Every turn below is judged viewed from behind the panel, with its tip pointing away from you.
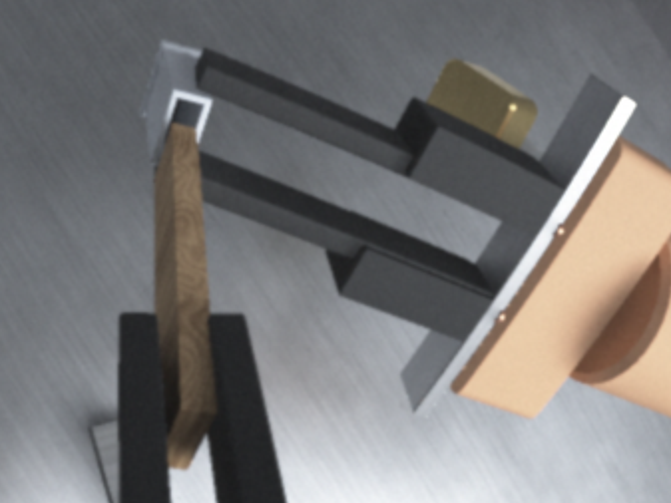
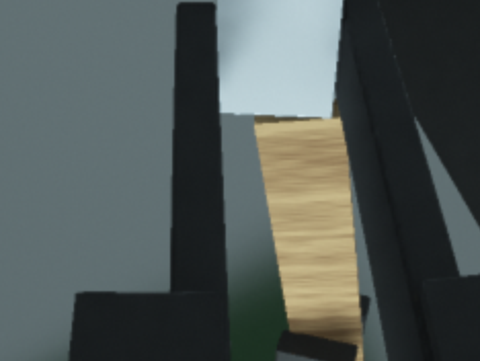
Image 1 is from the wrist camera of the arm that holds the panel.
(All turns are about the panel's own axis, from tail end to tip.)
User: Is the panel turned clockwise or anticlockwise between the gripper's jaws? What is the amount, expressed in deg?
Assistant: Clockwise, 12°

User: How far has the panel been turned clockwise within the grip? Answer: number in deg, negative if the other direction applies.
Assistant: 12
